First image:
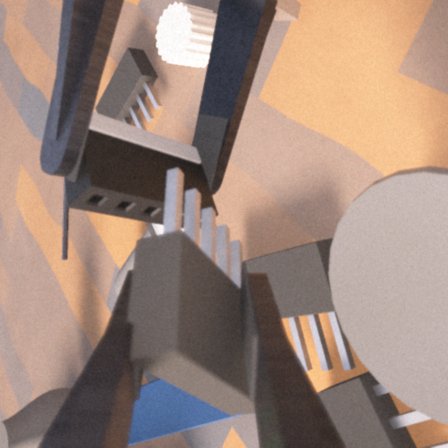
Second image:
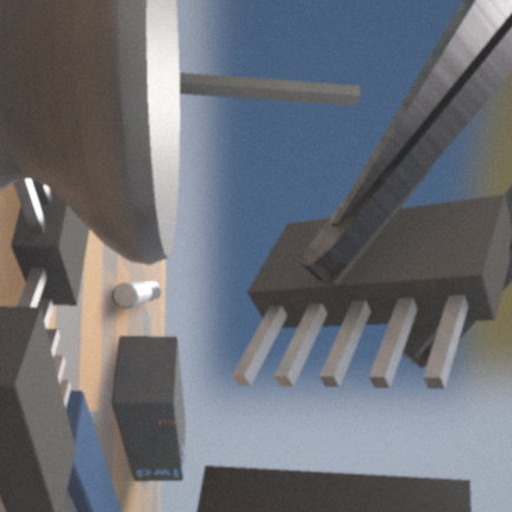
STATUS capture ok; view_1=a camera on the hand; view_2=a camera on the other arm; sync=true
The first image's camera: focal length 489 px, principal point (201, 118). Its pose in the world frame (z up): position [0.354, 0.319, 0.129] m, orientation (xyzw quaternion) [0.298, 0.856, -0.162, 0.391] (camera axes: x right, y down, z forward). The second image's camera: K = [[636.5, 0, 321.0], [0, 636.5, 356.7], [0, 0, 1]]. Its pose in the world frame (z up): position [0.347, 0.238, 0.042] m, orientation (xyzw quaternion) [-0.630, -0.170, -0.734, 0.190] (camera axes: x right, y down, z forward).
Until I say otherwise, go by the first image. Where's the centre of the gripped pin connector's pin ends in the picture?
(208, 211)

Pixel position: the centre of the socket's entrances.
(150, 211)

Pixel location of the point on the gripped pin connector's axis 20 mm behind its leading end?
(208, 300)

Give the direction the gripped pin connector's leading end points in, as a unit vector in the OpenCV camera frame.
[0.01, -0.74, 0.67]

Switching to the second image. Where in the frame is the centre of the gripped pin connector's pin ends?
(329, 381)

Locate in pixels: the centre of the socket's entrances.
(336, 482)

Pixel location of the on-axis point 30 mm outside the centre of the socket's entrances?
(347, 326)

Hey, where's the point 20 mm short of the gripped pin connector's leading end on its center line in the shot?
(368, 289)

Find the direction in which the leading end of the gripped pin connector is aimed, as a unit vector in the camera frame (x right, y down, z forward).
[-0.33, 0.74, -0.59]

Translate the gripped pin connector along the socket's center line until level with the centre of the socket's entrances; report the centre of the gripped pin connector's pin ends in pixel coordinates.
(324, 441)

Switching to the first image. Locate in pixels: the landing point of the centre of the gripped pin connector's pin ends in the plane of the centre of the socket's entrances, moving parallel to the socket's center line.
(197, 176)

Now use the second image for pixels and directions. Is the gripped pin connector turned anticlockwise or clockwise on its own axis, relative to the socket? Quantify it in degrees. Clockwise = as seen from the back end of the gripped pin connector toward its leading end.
21° clockwise

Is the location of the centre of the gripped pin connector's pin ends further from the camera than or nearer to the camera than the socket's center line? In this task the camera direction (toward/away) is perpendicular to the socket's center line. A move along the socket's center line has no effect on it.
Nearer

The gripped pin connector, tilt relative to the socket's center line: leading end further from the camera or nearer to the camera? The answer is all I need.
Nearer

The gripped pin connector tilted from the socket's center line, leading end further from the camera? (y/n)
No

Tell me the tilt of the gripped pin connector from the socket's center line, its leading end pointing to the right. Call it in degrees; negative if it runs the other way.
-15

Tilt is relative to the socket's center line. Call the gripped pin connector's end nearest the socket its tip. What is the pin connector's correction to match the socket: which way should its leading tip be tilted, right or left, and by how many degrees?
Right, 15 degrees

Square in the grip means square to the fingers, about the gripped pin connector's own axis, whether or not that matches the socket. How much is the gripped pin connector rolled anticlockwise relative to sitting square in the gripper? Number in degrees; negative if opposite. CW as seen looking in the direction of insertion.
26

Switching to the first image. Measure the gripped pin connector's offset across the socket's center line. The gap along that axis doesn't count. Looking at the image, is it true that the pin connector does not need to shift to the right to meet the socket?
Yes

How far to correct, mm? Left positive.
13 mm
